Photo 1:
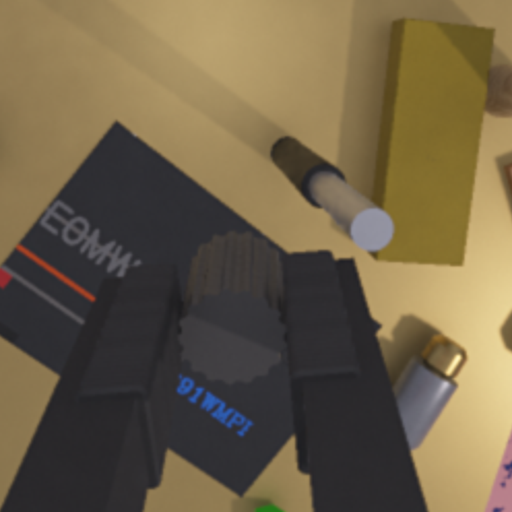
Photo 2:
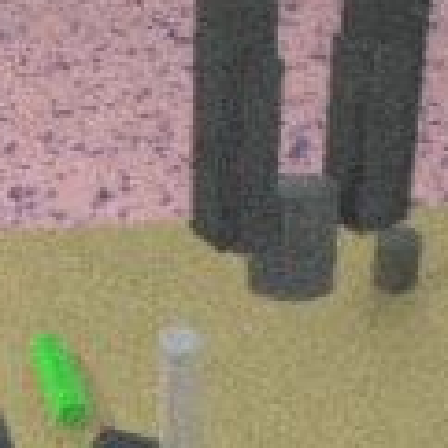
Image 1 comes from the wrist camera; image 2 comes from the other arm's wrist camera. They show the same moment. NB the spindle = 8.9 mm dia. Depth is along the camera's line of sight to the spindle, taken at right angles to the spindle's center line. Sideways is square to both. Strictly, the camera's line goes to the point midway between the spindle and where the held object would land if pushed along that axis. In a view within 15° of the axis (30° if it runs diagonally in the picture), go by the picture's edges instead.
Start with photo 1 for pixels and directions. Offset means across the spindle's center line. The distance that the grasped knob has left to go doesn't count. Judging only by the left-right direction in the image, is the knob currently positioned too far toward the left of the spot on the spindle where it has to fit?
Yes
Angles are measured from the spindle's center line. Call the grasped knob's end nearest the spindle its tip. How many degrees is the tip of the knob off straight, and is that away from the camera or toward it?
8°, toward the camera
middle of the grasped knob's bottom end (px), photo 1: [237, 273]
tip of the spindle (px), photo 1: [372, 229]
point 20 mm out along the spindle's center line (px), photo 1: [396, 251]
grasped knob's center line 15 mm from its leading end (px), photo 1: [234, 311]
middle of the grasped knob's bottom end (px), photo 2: [289, 287]
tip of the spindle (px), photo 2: [180, 339]
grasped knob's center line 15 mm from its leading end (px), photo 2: [292, 223]
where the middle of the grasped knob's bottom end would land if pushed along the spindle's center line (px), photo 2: [289, 295]
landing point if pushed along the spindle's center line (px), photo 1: [236, 271]
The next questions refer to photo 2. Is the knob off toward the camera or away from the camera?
away from the camera
